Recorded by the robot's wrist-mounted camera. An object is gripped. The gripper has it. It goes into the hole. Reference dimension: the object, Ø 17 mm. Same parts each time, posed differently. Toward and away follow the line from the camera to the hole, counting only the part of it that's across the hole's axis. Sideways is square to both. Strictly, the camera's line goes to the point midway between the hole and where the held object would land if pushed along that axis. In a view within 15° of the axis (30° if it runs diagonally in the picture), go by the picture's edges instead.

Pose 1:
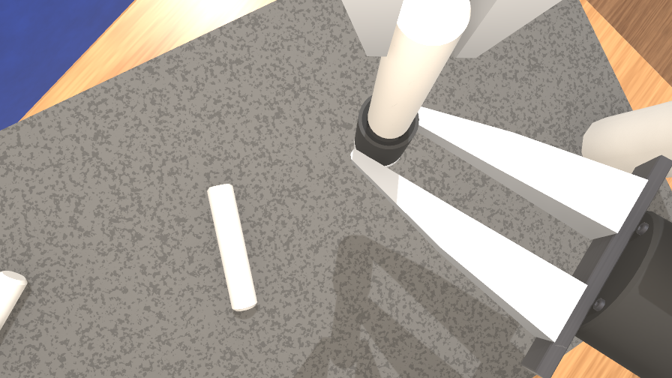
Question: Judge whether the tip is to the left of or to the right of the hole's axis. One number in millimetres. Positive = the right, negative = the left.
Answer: 0.0
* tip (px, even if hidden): (388, 119)
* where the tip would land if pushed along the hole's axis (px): (388, 119)

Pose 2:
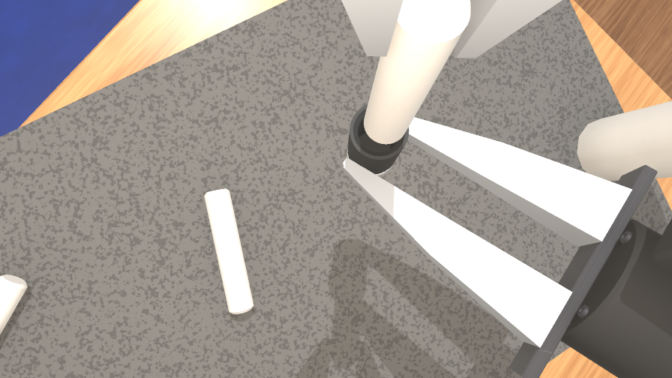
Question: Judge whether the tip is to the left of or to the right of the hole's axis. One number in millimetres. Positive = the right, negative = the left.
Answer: +1.3
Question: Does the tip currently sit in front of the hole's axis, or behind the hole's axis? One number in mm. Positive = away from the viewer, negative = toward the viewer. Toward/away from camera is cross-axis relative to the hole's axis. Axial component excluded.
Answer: +1.2
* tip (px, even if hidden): (384, 124)
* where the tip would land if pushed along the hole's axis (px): (383, 128)

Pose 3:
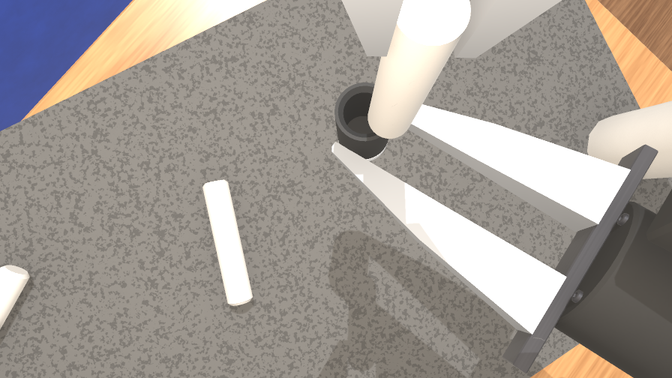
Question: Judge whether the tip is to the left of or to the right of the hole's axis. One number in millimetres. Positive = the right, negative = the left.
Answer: +9.9
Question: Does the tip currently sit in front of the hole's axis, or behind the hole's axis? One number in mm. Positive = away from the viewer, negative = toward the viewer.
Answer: -1.7
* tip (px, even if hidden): (388, 119)
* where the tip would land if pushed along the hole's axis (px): (388, 119)

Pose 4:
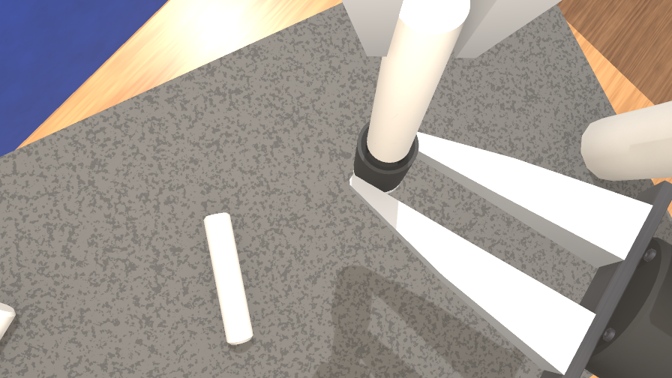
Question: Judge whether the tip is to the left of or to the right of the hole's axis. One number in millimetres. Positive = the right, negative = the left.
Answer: 0.0
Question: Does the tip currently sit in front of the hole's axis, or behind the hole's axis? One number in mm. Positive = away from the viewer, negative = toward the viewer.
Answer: 0.0
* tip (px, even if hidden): (388, 143)
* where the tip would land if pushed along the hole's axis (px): (388, 144)
